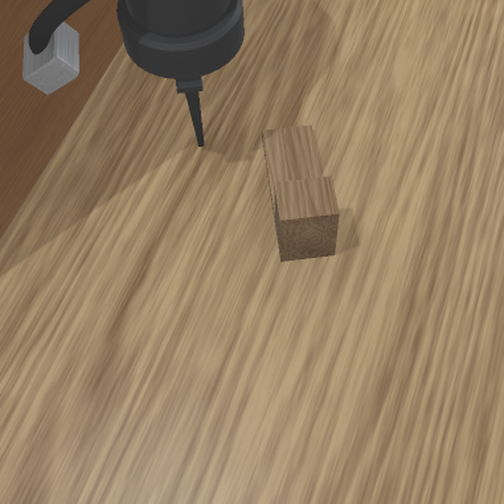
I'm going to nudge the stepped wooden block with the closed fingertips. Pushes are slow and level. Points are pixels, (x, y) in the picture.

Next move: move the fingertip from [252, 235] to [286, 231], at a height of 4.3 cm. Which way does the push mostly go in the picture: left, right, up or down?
right

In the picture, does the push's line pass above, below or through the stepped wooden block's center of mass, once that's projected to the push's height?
Below it

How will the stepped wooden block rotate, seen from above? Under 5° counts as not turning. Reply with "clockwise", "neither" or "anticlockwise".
anticlockwise
